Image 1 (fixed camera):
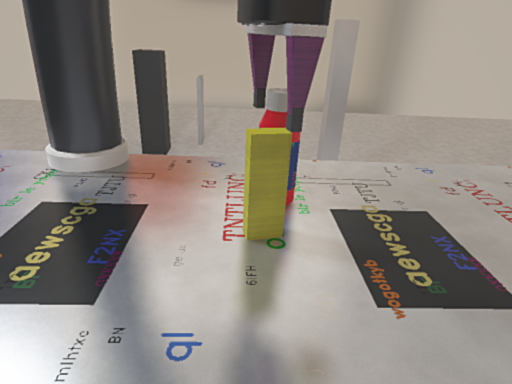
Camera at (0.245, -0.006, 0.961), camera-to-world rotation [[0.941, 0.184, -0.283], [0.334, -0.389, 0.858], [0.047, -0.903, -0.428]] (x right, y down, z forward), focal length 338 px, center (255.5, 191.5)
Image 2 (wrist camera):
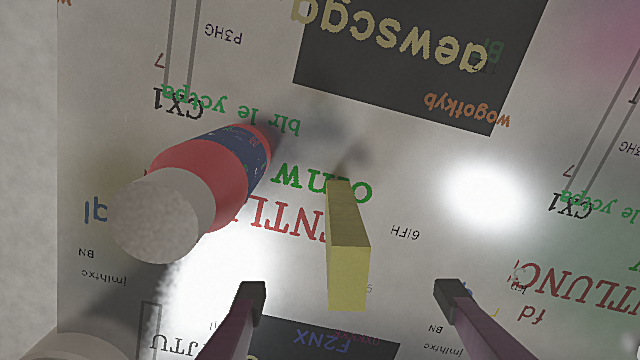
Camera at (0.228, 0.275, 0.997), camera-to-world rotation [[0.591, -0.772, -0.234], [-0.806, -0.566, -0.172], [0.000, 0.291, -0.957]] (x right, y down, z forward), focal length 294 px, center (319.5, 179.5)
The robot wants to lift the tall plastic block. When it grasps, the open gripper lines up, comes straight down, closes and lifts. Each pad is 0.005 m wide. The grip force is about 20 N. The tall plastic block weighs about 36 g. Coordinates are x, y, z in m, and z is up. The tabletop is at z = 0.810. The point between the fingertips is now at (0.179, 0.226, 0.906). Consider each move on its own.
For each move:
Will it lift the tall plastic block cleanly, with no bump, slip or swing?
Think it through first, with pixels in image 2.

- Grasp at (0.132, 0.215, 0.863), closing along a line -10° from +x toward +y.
Open fingertips: (266, 337) and (346, 273)
Their height above the table: 0.053 m
Way in: a finger hits the tall plastic block at (364, 304).
Answer: No.

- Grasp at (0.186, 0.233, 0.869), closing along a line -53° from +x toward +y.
Open fingertips: (275, 221) and (402, 220)
Their height above the table: 0.059 m
Way in: clear.
The fingers overlap it by 0.028 m from their tips.
Width at the pads: 0.015 m
Once gripped, the pads press on it head-on.
Weight: about 36 g
Center of mass: (341, 230), 0.014 m horizontally from the middle of where it's gripped
The pads can hold that.
Answer: Yes.
